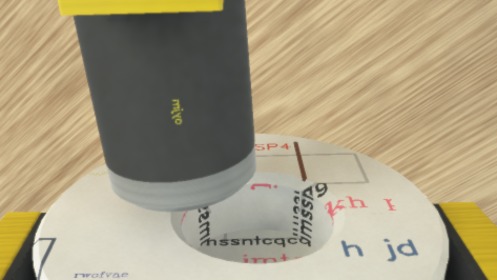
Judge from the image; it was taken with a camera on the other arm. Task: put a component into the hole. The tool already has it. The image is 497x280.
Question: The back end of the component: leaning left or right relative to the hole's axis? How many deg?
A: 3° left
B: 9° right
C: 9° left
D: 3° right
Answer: A
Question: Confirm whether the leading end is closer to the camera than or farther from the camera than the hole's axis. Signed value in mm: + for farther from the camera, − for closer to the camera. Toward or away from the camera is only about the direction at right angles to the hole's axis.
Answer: +1.6
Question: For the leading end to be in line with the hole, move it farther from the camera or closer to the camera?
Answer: Closer
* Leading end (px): [184, 179]
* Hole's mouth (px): [257, 211]
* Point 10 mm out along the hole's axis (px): [256, 167]
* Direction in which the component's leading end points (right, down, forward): [0.09, 0.87, 0.49]
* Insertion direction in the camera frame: [0.03, 0.87, 0.49]
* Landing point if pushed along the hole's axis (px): [187, 210]
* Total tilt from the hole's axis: 3°
